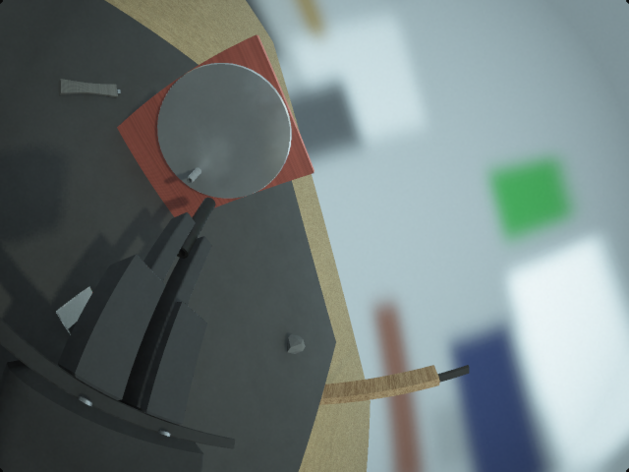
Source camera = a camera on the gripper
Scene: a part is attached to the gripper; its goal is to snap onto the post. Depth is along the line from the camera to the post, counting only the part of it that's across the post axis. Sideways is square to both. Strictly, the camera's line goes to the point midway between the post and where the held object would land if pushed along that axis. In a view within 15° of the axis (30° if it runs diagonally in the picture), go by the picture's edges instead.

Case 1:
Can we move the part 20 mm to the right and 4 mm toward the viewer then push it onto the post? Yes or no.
No. That move goes the wrong way. Shift the part 20 mm to the left and 4 mm toward the viewer. Then slide it straight on.
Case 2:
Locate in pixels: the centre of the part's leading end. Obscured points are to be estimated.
(209, 202)
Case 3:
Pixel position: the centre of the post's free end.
(189, 180)
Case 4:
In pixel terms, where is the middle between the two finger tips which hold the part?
(192, 231)
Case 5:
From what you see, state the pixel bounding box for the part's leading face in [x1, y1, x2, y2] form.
[203, 197, 215, 208]
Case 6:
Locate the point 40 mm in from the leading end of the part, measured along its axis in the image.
(185, 243)
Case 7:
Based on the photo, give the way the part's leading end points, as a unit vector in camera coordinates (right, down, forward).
[0.01, -0.64, 0.77]
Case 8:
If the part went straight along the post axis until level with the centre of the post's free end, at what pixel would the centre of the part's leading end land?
(209, 202)
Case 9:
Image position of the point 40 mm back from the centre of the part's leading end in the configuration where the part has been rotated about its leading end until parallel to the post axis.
(185, 243)
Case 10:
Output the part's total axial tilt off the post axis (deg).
0.0°
